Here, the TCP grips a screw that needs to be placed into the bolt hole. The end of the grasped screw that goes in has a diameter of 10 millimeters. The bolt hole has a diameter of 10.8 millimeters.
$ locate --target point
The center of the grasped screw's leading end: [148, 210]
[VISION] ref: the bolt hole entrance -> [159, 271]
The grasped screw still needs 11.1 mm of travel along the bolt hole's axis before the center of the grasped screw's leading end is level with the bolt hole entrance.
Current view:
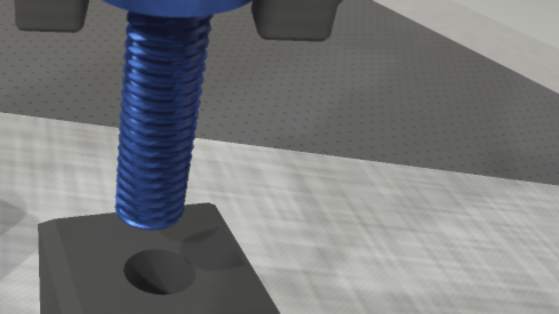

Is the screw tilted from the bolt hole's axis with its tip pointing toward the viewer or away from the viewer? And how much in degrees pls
Away, 2°
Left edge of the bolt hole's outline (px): [123, 267]
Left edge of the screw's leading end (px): [115, 207]
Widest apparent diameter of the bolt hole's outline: 72 px
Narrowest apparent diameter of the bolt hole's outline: 45 px
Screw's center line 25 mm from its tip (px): [166, 38]
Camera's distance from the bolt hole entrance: 11.0 cm
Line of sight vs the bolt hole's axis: 51°
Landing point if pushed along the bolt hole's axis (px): [142, 270]
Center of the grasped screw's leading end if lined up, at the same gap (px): [166, 210]
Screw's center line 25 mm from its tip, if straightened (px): [166, 35]
